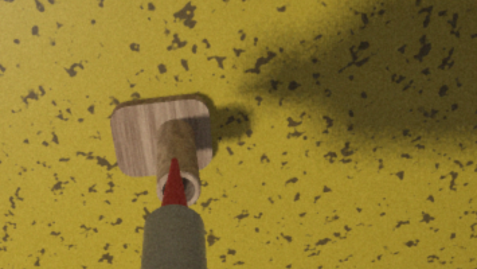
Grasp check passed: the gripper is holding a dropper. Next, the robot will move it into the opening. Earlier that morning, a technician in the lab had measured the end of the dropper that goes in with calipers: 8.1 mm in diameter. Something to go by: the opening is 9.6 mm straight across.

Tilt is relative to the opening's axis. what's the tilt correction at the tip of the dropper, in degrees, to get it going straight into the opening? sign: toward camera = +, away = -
-2°

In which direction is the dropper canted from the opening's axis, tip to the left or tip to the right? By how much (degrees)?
Right, 2°

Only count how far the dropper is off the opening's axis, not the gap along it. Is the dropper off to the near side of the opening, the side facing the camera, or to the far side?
near

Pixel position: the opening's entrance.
(178, 190)

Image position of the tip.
(174, 160)

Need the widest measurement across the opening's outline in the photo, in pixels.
33 px

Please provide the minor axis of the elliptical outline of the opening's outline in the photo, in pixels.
28 px

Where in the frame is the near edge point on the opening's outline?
(177, 176)

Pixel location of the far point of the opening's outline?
(179, 204)

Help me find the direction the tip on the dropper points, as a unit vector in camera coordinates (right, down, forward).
[0.05, -0.57, 0.82]

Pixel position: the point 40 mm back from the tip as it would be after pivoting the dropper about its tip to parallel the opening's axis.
(180, 255)

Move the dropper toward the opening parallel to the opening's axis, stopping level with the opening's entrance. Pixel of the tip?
(174, 156)
